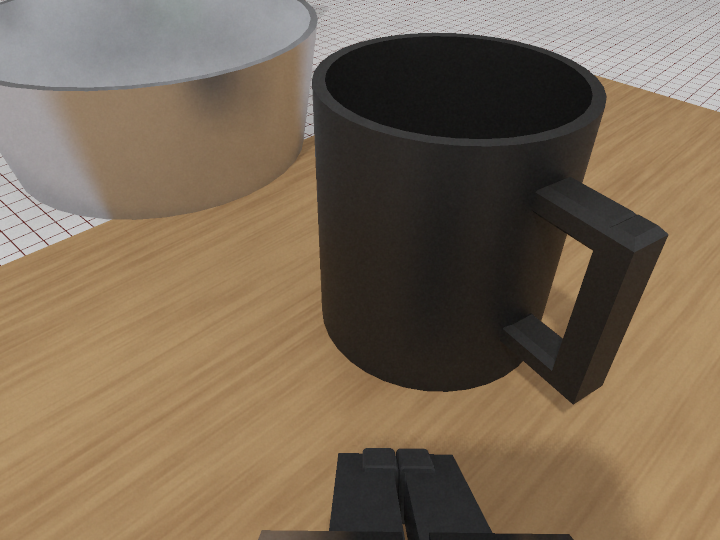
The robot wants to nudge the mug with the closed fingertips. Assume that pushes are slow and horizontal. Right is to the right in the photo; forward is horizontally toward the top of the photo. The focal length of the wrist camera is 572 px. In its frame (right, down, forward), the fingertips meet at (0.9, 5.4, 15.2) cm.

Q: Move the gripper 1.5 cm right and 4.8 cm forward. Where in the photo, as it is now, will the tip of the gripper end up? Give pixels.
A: (432, 342)

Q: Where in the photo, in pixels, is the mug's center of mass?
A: (450, 235)

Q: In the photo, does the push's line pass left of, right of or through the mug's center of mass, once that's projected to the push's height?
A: Through it

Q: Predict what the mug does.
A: It slides along with almost no turn.
